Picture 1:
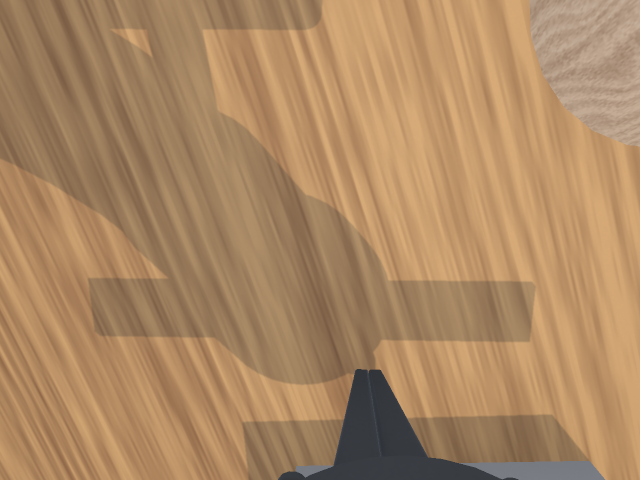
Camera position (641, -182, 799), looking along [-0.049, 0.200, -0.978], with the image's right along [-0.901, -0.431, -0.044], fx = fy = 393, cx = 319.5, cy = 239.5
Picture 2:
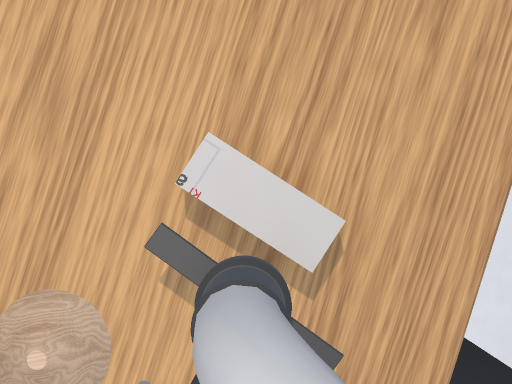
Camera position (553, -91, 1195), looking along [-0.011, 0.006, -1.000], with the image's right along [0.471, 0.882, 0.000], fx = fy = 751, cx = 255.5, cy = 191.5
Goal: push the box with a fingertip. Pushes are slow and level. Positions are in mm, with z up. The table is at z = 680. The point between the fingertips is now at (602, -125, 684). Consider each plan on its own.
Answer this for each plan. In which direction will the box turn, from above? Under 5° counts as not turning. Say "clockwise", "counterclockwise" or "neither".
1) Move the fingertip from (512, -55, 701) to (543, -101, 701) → counterclockwise
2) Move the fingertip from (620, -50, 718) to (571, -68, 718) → counterclockwise
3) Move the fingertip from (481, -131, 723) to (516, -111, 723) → neither
